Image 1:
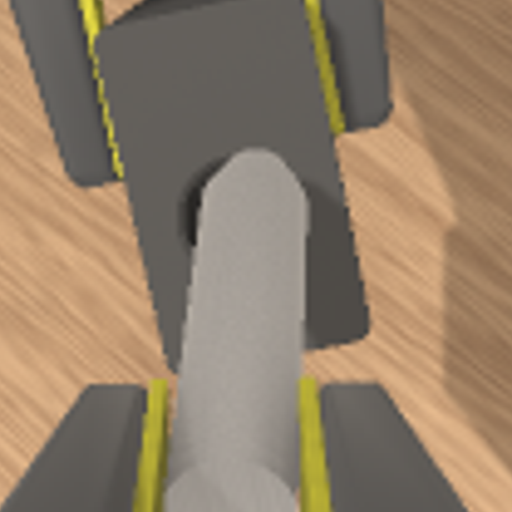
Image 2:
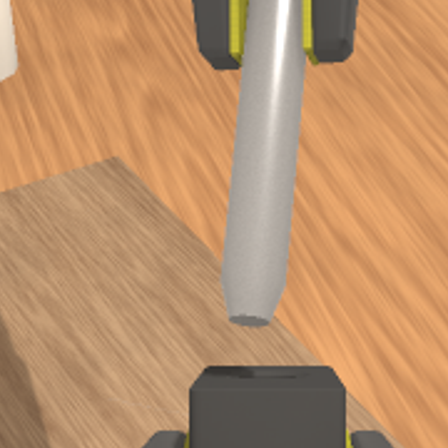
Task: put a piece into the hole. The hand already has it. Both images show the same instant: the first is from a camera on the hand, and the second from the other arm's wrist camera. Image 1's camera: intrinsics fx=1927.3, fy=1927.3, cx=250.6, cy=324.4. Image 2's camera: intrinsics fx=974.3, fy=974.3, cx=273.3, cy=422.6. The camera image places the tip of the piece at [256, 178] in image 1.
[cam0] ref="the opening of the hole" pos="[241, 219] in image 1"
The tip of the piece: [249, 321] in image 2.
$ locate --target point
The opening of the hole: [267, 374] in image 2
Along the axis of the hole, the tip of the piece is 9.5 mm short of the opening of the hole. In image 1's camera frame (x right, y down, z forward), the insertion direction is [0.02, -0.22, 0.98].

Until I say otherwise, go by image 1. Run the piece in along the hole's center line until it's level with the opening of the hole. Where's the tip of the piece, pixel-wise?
[257, 165]
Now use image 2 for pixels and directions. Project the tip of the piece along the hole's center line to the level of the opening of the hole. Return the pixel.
[249, 377]
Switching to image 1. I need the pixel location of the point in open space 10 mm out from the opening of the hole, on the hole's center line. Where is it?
[239, 234]
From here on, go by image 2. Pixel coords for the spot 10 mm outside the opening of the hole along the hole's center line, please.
[267, 316]
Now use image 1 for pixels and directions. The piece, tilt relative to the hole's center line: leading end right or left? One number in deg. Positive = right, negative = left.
1
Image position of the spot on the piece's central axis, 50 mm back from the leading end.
[235, 445]
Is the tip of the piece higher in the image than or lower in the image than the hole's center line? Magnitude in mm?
Higher, 6 mm
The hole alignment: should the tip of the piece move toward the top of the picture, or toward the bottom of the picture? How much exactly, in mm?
Down, 6 mm
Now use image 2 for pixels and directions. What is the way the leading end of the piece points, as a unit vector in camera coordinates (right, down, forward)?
[-0.09, 0.98, -0.16]
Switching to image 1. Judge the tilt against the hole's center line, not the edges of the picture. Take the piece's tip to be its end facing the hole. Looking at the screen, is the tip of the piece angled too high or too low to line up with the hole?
Too high
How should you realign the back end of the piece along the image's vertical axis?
Tilt it up
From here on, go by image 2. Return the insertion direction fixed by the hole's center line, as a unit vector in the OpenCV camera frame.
[0.00, 0.99, 0.15]
